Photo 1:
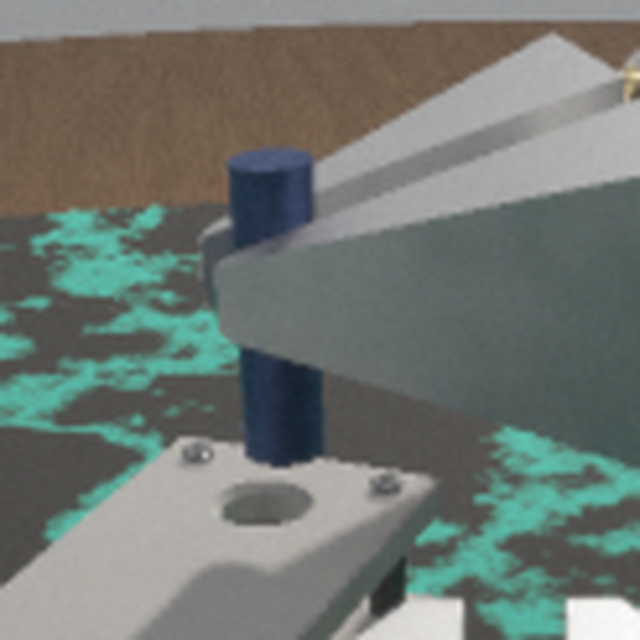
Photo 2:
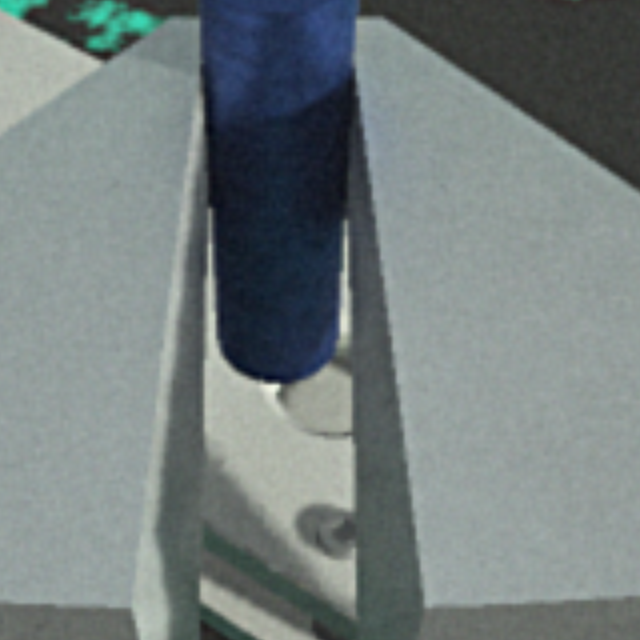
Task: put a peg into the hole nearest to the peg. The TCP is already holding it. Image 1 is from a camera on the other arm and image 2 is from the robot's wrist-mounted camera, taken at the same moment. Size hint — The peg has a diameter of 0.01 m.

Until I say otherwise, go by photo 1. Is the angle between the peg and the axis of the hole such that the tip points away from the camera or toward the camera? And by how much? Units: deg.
toward, 1°

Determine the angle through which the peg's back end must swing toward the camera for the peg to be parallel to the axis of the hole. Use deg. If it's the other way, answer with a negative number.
1

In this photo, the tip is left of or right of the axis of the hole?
right

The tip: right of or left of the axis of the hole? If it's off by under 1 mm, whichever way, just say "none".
right

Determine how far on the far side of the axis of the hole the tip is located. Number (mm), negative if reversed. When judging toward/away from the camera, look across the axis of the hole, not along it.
-4

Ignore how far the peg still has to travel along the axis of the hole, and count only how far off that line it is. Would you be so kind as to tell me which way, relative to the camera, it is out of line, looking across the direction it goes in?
Toward the camera

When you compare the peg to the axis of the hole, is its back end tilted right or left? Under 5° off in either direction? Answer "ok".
ok

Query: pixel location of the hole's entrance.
(262, 503)

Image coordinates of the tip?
(285, 450)

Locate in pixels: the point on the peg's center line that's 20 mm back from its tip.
(277, 297)

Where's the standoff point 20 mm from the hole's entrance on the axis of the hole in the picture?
(257, 356)

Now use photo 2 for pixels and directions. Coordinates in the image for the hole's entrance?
(335, 374)

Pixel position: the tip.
(277, 334)

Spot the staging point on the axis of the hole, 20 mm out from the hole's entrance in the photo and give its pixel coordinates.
(339, 225)

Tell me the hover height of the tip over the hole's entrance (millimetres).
9 mm

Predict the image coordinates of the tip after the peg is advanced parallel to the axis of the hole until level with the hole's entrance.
(280, 396)

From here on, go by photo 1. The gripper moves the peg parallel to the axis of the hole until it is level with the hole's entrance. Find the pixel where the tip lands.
(287, 517)
